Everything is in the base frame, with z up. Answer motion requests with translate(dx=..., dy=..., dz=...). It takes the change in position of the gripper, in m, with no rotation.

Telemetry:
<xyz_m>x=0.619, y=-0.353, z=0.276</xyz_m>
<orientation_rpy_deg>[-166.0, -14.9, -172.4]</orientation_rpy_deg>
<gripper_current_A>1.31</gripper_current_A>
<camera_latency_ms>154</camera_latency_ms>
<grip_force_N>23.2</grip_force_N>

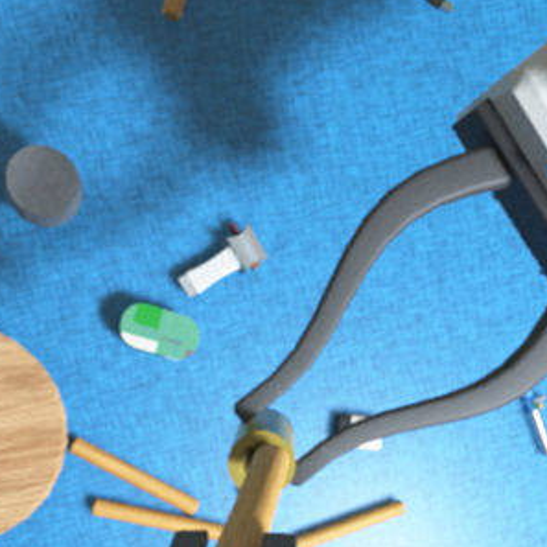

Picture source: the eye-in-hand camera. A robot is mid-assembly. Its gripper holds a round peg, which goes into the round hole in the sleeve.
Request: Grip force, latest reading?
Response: 23.2 N
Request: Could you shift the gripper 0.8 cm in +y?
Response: translate(dx=0.000, dy=0.008, dz=0.000)
